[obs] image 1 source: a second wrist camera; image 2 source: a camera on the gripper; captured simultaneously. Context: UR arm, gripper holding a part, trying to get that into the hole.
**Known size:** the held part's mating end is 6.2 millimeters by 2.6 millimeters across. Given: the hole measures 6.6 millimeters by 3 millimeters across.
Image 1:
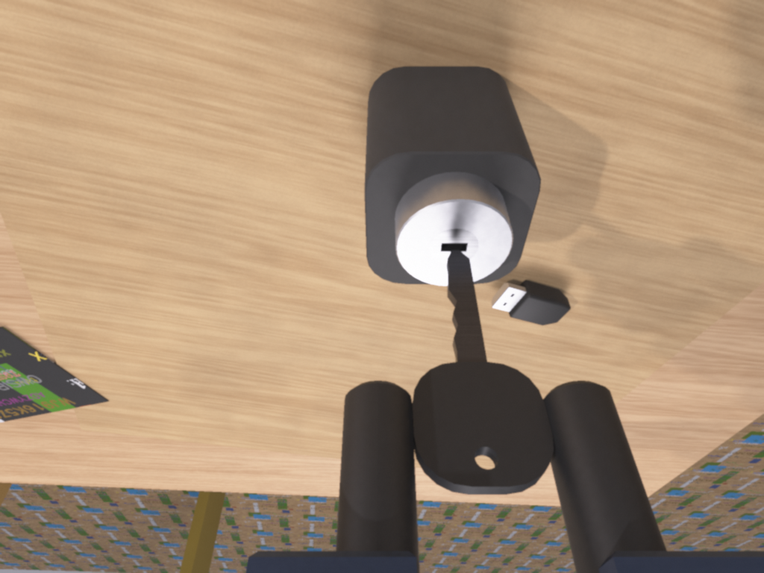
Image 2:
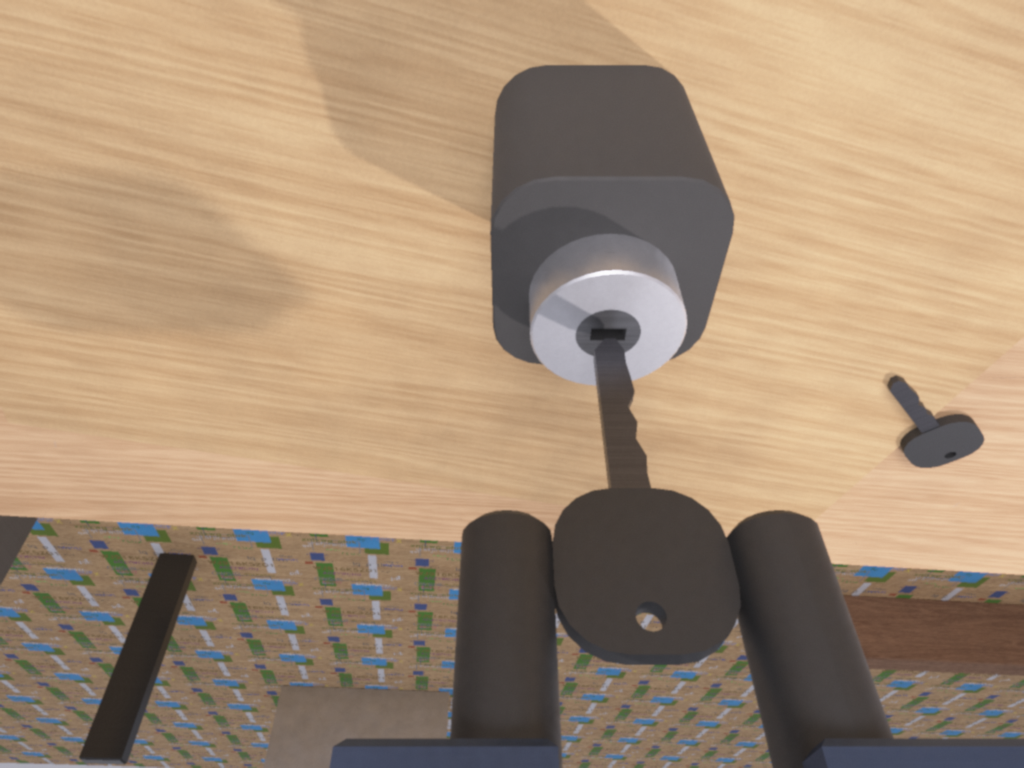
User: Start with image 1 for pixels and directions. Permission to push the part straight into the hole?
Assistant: Yes. It's lined up and straight, so push it straight in.
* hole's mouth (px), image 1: x=454, y=247
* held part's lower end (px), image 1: x=454, y=253
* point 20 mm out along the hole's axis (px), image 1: x=462, y=308
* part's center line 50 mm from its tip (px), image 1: x=482, y=447
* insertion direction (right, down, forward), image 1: [0.00, -0.73, 0.68]
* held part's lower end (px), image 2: x=609, y=343
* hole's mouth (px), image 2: x=608, y=334
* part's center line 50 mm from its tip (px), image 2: x=646, y=601
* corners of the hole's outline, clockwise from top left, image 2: x=591, y=328, x=626, y=328, x=624, y=340, x=589, y=340
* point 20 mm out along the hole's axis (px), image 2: x=619, y=416
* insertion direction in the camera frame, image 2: [0.00, -0.73, 0.68]
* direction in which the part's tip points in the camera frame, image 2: [0.00, -0.73, 0.68]
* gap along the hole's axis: 2 mm
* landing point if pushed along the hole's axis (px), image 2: x=608, y=334
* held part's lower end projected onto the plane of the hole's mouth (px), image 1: x=454, y=247
